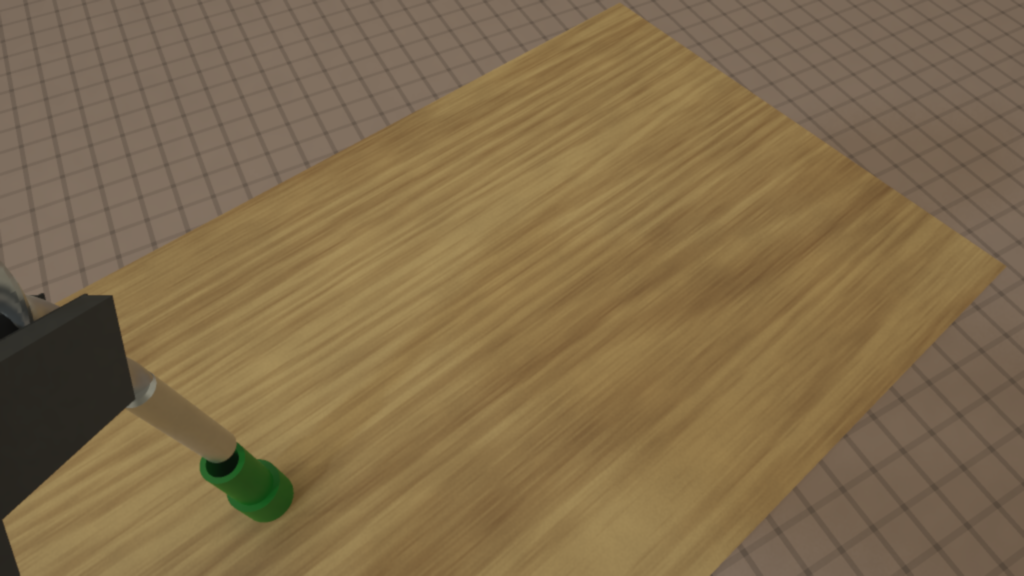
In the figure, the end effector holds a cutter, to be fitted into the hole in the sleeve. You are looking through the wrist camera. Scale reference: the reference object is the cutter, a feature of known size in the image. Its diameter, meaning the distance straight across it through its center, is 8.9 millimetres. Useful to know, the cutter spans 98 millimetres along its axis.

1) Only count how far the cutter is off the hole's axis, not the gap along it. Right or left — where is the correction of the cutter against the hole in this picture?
Left
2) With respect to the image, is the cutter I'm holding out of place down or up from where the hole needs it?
up
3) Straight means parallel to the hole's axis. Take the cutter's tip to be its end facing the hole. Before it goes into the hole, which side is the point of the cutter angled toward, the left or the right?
It's angled toward the right.
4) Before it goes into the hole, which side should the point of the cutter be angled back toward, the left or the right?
It should be angled back toward the left.
